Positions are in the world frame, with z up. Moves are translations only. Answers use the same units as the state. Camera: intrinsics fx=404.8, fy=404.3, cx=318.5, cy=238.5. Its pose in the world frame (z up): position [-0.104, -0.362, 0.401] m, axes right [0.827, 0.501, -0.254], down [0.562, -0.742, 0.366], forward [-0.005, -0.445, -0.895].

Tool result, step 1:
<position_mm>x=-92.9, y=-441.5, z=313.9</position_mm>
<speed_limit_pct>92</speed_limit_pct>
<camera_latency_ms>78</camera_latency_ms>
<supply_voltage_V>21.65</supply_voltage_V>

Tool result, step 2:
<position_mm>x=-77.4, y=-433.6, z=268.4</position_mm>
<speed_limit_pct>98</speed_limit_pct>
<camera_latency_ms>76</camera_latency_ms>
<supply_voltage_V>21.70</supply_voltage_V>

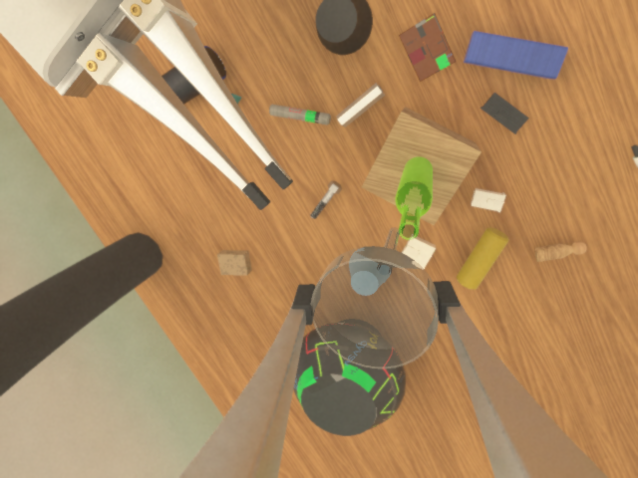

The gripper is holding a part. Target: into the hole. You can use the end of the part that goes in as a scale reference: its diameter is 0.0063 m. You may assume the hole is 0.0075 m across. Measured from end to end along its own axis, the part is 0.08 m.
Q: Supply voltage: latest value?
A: 21.70 V
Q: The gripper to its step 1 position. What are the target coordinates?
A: x=-92.9, y=-441.5, z=313.9
